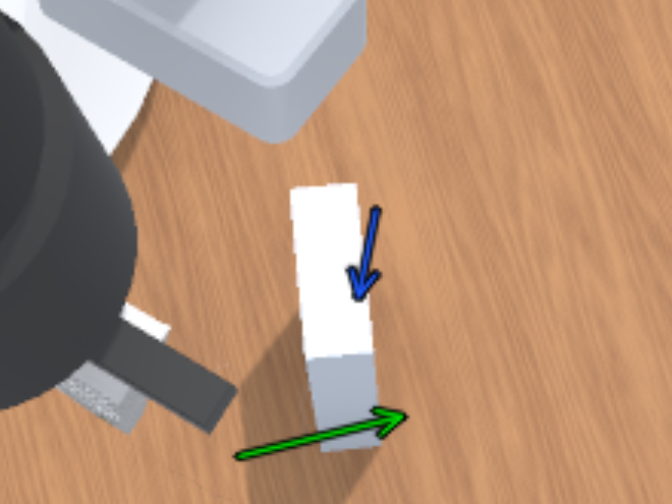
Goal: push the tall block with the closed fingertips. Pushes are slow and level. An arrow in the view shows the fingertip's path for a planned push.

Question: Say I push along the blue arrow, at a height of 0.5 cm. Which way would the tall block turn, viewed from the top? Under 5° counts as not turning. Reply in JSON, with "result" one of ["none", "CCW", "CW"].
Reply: {"result": "none"}
